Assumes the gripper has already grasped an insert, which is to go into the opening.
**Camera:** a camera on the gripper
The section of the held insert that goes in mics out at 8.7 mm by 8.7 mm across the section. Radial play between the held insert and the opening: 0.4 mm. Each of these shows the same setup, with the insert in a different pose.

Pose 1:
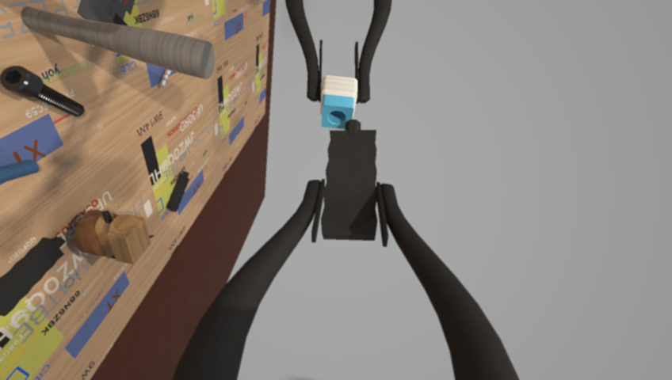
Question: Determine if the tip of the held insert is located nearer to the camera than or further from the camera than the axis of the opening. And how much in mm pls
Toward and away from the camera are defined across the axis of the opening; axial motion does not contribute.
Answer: Further, 1.7 mm

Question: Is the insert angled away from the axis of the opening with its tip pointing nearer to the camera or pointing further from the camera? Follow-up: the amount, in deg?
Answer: 0.0°
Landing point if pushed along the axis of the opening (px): (353, 121)

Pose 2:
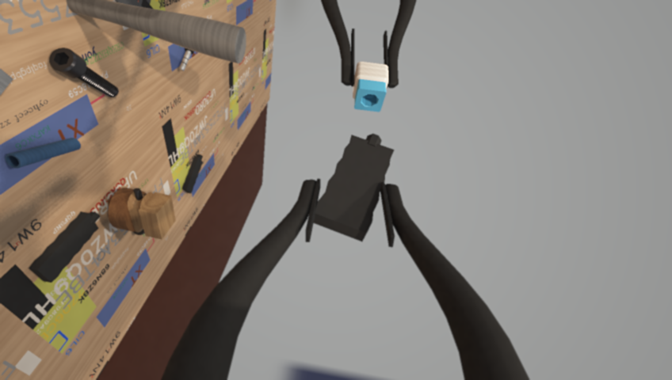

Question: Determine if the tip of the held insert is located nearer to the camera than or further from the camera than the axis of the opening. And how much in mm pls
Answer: Further, 2.8 mm

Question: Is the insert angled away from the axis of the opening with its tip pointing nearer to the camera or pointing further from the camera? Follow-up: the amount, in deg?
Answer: Further, 16.9°
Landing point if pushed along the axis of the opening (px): (374, 104)

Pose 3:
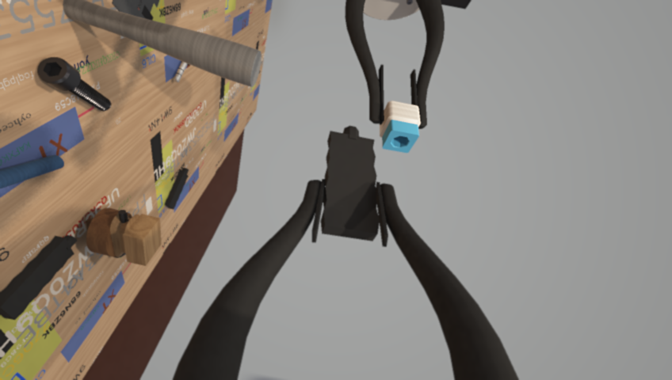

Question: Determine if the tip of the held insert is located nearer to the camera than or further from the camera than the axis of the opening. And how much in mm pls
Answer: Nearer, 11.5 mm

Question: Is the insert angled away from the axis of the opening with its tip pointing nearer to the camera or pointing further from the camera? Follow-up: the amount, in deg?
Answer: Further, 7.0°
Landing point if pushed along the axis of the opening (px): (350, 130)

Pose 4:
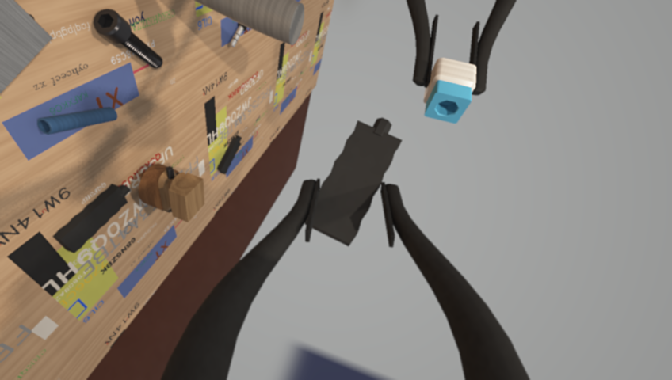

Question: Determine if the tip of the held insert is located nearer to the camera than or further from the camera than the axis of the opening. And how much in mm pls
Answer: Further, 9.9 mm

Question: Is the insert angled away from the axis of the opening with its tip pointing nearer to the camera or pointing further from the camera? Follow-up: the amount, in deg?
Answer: Nearer, 3.5°
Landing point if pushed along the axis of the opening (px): (385, 116)

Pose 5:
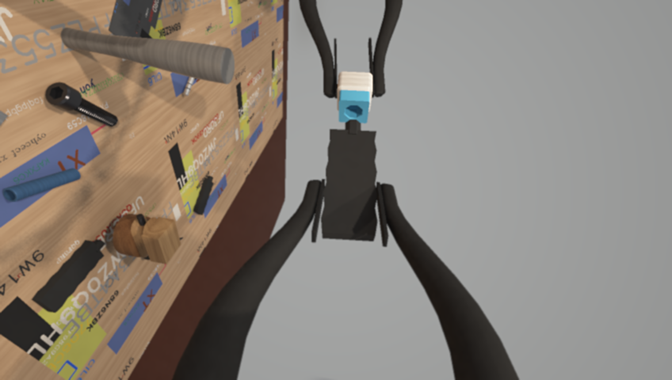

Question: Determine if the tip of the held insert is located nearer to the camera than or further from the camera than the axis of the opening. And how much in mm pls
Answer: 0.0 mm

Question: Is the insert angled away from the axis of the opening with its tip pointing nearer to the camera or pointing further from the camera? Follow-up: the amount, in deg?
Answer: 0.0°
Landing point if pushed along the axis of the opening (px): (353, 112)

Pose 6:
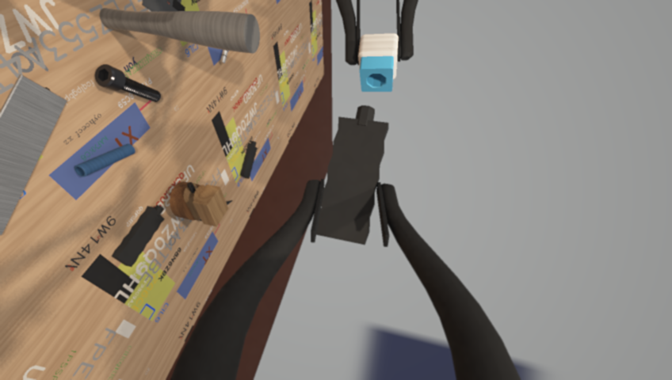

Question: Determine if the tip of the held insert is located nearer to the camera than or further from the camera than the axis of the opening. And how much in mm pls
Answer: Further, 0.1 mm

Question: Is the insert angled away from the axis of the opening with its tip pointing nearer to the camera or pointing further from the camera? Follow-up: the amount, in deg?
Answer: Nearer, 12.6°
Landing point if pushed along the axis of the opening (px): (369, 80)

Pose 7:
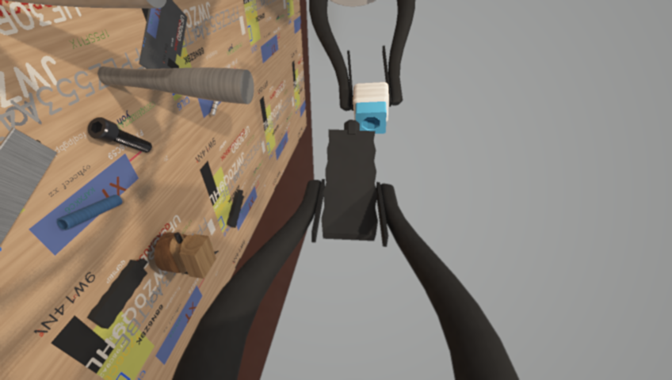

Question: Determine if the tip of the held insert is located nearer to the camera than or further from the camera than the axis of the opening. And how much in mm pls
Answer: Nearer, 2.1 mm

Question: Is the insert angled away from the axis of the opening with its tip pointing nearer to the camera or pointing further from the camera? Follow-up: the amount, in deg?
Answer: Further, 0.2°
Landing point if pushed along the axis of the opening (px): (352, 121)

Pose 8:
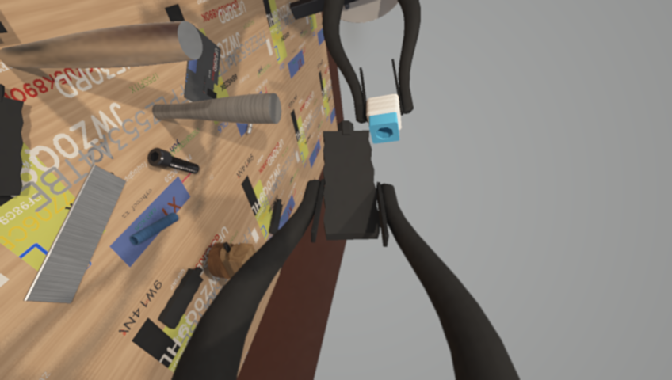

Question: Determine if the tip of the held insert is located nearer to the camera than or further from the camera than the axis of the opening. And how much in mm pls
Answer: Nearer, 16.7 mm

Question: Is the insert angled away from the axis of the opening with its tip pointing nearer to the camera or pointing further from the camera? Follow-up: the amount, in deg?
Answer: Further, 0.8°
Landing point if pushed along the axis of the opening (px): (346, 114)
